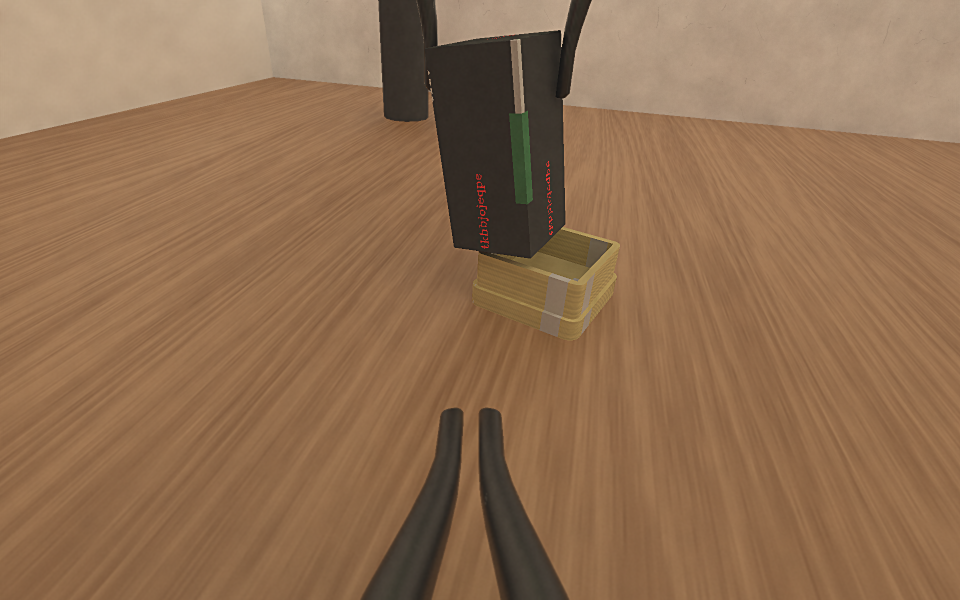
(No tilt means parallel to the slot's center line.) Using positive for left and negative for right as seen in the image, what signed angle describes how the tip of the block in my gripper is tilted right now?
-9°
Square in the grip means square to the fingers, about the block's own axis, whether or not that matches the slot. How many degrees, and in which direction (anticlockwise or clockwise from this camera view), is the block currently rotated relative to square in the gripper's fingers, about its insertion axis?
28°, clockwise
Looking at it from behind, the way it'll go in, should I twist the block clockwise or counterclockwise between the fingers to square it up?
counterclockwise
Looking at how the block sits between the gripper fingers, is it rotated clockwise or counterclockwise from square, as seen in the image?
Clockwise
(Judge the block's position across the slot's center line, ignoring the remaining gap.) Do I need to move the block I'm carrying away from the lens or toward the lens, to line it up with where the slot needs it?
I need to move it away from the lens.
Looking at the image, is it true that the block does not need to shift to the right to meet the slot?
No
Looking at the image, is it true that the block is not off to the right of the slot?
Yes
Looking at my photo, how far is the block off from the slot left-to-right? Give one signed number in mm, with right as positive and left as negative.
-20.7 mm
